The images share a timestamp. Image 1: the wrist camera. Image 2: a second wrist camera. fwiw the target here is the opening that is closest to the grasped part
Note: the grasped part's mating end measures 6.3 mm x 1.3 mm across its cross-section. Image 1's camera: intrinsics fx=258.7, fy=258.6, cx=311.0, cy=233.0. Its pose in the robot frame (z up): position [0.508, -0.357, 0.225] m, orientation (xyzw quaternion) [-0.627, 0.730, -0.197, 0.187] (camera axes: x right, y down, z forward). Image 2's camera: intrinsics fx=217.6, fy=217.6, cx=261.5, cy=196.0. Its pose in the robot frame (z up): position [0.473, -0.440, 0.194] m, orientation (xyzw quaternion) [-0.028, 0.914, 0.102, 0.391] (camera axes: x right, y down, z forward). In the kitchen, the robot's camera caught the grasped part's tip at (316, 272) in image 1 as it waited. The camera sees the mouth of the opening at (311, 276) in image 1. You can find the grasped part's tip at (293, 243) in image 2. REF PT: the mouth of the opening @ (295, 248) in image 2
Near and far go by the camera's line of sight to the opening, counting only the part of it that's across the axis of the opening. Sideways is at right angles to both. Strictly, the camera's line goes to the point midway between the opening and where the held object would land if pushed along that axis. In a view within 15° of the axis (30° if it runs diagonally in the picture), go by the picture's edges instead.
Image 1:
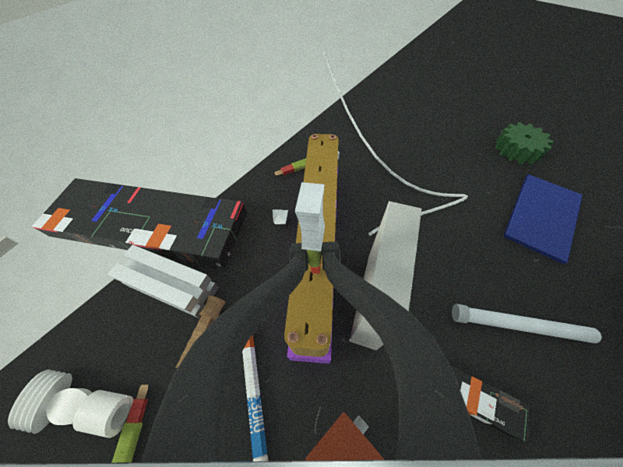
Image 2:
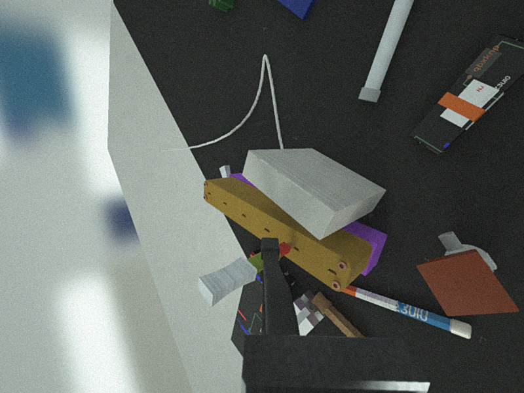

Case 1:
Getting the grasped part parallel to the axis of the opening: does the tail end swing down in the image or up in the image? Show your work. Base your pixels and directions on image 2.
Tip at (293, 243)
50 mm back along its center line: (247, 268)
If it were straight, that would be at (246, 266)
The difference has a component of 2.3 px down in the image
At about 1.57 px/mm, that's 2.3 / 1.57 = 1.5 mm
Its tail end leans asin(1.5 / 50) = 2° that way, so its tip points up in the image
Answer: up
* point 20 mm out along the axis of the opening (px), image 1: (310, 263)
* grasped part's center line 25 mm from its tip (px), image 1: (315, 256)
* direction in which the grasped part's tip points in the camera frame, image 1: [0.05, 0.51, 0.86]
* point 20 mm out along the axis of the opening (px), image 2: (279, 257)
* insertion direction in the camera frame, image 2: [0.72, -0.16, 0.67]
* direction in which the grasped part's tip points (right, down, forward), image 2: [0.71, -0.19, 0.68]
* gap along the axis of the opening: 0.2 mm
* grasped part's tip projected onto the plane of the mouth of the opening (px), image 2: (293, 243)
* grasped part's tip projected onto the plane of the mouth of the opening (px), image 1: (316, 272)
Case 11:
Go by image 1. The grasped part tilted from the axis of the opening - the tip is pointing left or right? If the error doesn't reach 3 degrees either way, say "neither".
neither
